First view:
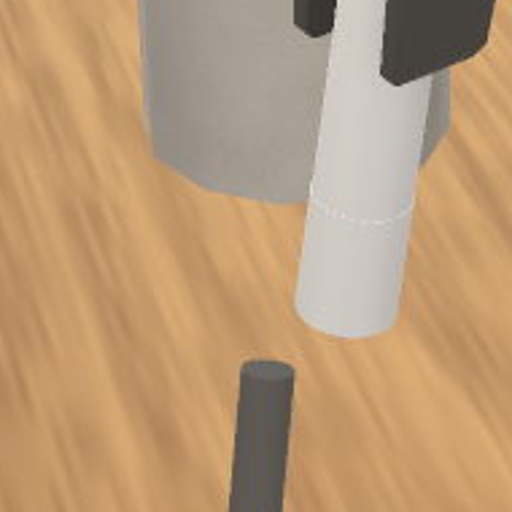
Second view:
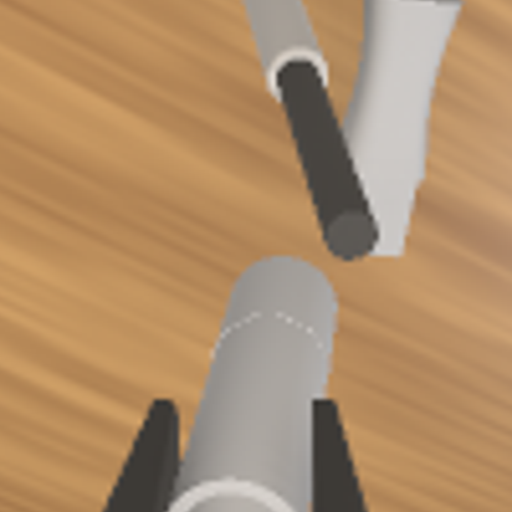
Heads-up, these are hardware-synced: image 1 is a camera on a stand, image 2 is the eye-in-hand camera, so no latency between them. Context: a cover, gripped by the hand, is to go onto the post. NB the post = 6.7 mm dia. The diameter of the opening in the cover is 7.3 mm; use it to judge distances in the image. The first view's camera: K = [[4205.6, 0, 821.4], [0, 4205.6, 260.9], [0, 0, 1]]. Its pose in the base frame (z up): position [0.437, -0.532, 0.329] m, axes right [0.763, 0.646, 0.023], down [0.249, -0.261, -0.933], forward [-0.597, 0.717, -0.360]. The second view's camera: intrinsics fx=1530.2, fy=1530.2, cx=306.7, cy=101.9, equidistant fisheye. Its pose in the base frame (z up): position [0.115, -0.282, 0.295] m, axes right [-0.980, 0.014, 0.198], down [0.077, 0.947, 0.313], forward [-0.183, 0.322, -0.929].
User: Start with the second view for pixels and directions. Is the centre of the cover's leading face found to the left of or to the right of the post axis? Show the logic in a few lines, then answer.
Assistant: Leading end at [283, 305], post at [351, 236]
Gap along the axis ≈ 10.7 mm
Pushed straight on, it lands at [272, 260]
Its miss has a component of 82.4 px to the left
Scale that way ≈ 8.15 px/mm
Offset = 82.4 / 8.15 = 10.1 mm
Answer: Left
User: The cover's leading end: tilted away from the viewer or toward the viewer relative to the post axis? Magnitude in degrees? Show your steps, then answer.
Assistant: Leading end at [283, 305]
30 mm back along its center line: [258, 422]
If it were straight, that would be at [320, 459]
The difference has a component of 46.5 px toward the viewer
At about 8.01 px/mm, that's 46.5 / 8.01 = 5.8 mm
Its rear end leans asin(5.8 / 30) = 11° that way, so its leading end points away from the viewer
Answer: Away, 11°
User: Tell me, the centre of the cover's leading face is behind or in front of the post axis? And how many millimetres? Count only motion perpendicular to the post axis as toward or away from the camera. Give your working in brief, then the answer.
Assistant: The second view: leading end at [283, 305], post at [351, 236]
The first view: leading end at [345, 309], post at [268, 369]
Let g be the gap along the axis, d the offset away from the second view's camera, and s the offset to the right in the second view
s ≈ -10.1 mm
In the second view it looks 5.1 mm out along the axis: 0.5 g + 0.86 d + 0.05 s = 5.1
In the first view it looks 8.1 mm out along the axis: 0.93 g + 0.32 d + 0.19 s = 8.1
Solving: g = 10.7 mm, d = 0.3 mm
Answer: Behind, 0.3 mm
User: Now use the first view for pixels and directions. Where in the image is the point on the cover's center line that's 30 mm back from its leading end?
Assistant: [375, 104]
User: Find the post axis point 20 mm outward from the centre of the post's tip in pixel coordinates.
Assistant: [281, 218]
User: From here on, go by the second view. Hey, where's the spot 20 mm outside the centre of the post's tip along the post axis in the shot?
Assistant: [380, 321]
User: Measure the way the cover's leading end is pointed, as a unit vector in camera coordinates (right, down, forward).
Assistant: [0.07, -0.26, 0.96]
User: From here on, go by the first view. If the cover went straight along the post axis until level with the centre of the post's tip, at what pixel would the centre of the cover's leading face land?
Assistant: [338, 390]
